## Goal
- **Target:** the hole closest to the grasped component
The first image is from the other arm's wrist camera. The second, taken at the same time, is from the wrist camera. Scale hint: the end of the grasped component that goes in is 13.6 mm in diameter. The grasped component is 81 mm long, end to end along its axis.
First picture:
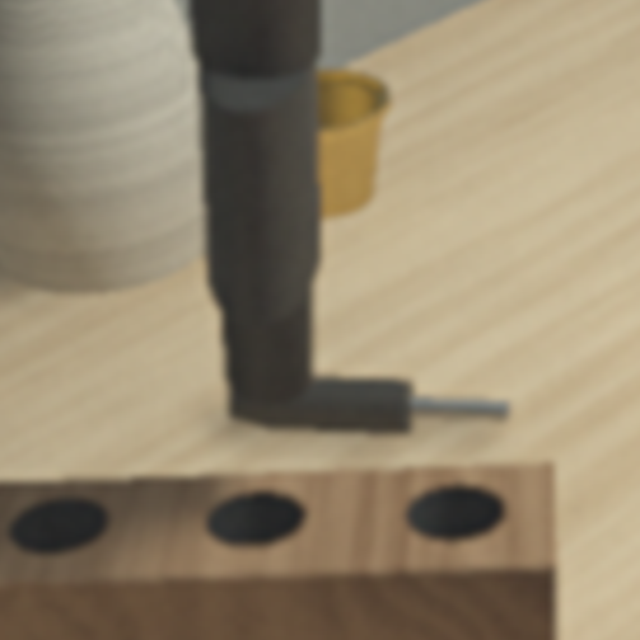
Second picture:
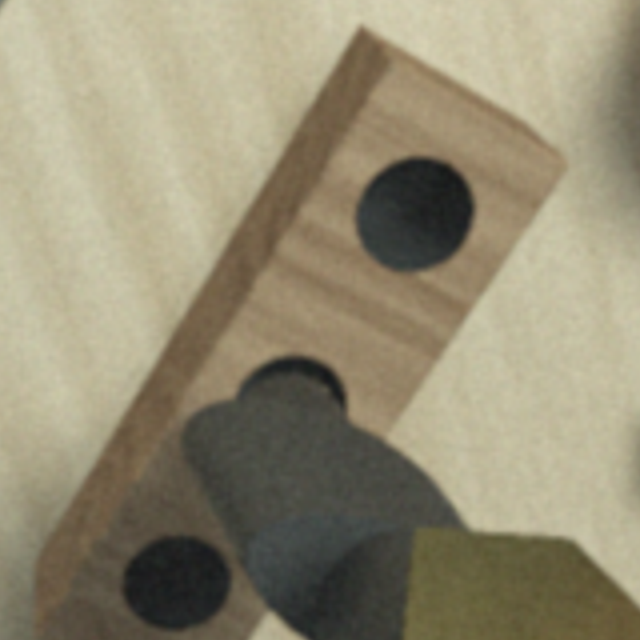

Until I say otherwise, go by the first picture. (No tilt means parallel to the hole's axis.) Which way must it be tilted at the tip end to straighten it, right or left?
right
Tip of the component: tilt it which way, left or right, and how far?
5° to the right
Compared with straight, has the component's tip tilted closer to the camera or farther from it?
Farther from the camera.
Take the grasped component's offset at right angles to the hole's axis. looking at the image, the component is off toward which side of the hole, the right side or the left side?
the right side
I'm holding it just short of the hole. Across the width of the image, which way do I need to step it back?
To the left.
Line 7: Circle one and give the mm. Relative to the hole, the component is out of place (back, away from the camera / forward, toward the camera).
Back, away from the camera, 5.9 mm
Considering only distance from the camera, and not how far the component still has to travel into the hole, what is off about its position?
It is too far from the camera
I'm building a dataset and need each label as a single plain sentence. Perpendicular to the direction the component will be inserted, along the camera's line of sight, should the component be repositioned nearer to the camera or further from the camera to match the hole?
It should be repositioned nearer to the camera.
